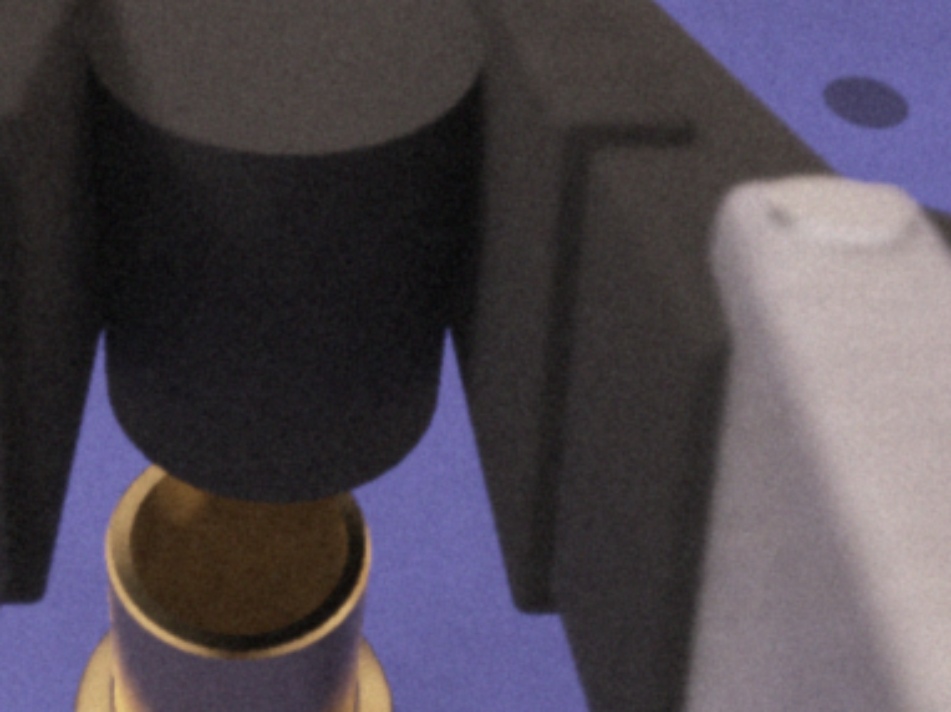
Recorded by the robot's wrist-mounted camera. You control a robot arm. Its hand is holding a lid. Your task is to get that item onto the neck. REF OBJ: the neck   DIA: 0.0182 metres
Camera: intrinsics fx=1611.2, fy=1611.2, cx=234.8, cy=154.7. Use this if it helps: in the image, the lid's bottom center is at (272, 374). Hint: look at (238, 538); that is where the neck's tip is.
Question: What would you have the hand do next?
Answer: Tilt the lid's top 2° to the near side, pivoting on its bottom. Move the lid 1.9 mm left and 5.4 mm to the near side. Then guide it straight on.
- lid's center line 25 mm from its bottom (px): (283, 68)
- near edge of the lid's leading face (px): (269, 506)
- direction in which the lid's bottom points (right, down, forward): [-0.01, 0.78, 0.62]
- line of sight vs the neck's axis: 36°
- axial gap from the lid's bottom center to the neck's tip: 10.8 mm
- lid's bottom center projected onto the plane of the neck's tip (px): (268, 475)
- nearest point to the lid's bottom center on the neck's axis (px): (241, 437)
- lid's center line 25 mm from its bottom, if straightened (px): (285, 79)
